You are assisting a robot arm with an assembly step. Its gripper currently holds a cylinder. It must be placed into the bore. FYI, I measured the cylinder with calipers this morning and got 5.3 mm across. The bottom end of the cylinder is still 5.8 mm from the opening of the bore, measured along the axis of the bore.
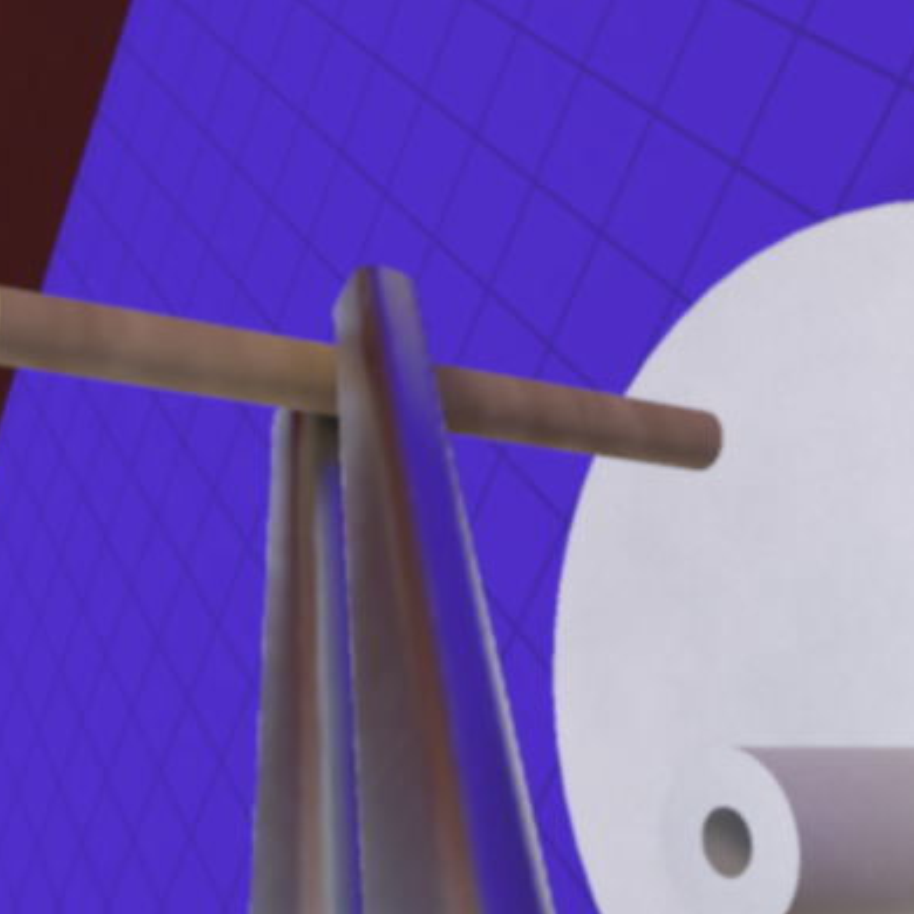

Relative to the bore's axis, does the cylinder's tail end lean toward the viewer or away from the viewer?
away
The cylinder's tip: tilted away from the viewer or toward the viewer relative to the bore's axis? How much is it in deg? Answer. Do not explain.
1.9 degrees toward
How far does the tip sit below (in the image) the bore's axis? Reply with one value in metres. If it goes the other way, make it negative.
-0.0340
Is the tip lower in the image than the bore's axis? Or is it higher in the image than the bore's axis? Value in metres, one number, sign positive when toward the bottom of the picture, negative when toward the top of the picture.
-0.0340
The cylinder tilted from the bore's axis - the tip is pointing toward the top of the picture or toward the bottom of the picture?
down
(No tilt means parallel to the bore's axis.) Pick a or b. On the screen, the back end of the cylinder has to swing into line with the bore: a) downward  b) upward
a
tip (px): [701, 440]
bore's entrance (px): [726, 841]
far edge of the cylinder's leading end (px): [680, 443]
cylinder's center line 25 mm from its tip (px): [462, 401]
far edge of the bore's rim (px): [701, 837]
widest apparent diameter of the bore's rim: 73 px
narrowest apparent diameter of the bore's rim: 50 px
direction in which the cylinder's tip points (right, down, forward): [0.88, 0.16, 0.45]
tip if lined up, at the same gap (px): [676, 843]
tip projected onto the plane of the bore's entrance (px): [750, 446]
